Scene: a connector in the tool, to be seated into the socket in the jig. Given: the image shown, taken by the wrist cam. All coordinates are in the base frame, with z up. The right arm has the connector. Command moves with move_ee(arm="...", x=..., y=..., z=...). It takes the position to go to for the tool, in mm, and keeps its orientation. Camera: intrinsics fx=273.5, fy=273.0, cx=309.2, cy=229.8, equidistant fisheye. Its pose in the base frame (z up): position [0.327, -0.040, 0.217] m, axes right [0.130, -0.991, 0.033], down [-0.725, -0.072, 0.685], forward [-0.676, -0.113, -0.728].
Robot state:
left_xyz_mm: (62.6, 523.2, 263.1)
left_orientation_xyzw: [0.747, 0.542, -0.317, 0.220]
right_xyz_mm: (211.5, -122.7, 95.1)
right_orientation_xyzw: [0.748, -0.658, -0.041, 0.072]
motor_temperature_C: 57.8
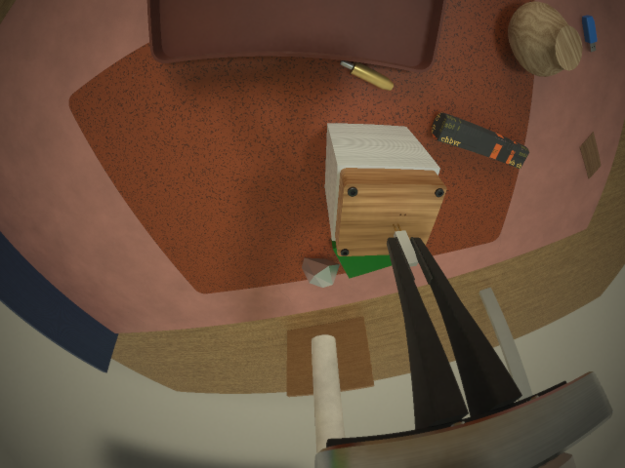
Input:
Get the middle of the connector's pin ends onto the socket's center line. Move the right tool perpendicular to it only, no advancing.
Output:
move_ee(arm="right", x=219.1, y=-126.1, z=95.1)
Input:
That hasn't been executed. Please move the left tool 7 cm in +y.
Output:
move_ee(arm="left", x=62.6, y=593.2, z=263.1)
